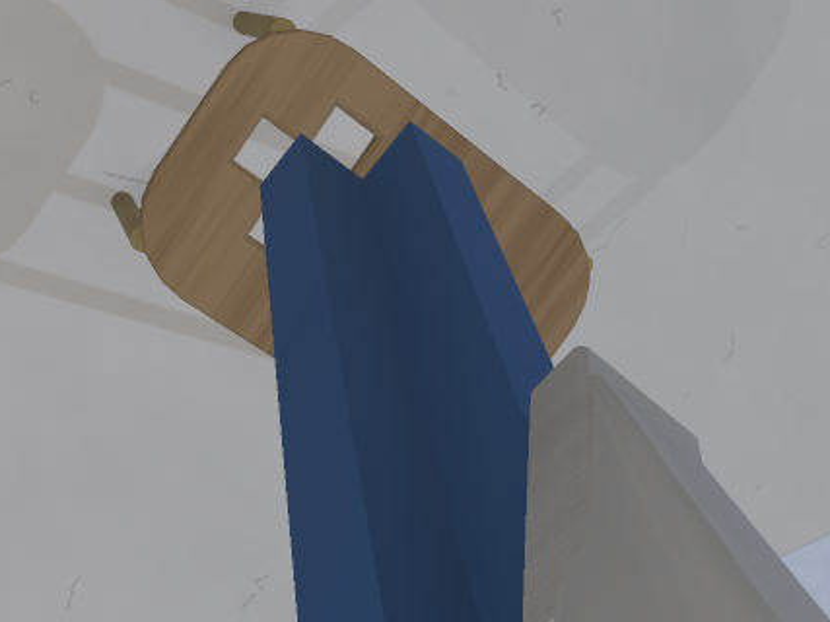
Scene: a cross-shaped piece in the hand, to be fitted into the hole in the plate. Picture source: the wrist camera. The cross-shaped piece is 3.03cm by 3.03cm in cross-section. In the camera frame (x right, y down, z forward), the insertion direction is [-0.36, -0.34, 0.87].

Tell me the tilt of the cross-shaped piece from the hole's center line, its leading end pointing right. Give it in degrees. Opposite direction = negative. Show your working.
Leading end at x=368, y=223
50 mm back along its center line: x=411, y=394
If it were straight, that would be at x=478, y=298
The difference has a component of 65.4 px left
At about 8.74 px/mm, that's 65.4 / 8.74 = 7.5 mm
Its back end leans asin(7.5 / 50) = 9° that way, so its leading end points right
Final answer: 9
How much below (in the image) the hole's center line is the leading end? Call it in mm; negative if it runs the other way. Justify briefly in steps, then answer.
Leading end at x=368, y=223, hole at x=314, y=186
Gap along the axis ≈ 85.2 mm
Pushed straight in, it lands at x=264, y=152
Its miss has a component of 36.1 px up in the image
Scale that way ≈ 5.14 px/mm
Offset = 36.1 / 5.14 = 7.0 mm
Final answer: -7.0
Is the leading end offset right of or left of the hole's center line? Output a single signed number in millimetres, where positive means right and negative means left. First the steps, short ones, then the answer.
Leading end at x=368, y=223, hole at x=314, y=186
Gap along the axis ≈ 85.2 mm
Pushed straight in, it lands at x=264, y=152
Its miss has a component of 47.7 px left
Scale that way ≈ 5.03 px/mm
Offset = 47.7 / 5.03 = 9.5 mm
Final answer: -9.5
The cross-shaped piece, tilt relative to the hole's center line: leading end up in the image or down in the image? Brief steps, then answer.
Leading end at x=368, y=223
50 mm back along its center line: x=411, y=394
If it were straight, that would be at x=478, y=298
The difference has a component of 93.1 px down in the image
At about 8.81 px/mm, that's 93.1 / 8.81 = 10.6 mm
Its back end leans asin(10.6 / 50) = 12° that way, so its leading end points up in the image
Final answer: up
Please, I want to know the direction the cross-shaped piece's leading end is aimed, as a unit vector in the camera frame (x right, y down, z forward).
[-0.21, -0.55, 0.81]
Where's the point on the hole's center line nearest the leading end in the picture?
x=434, y=267
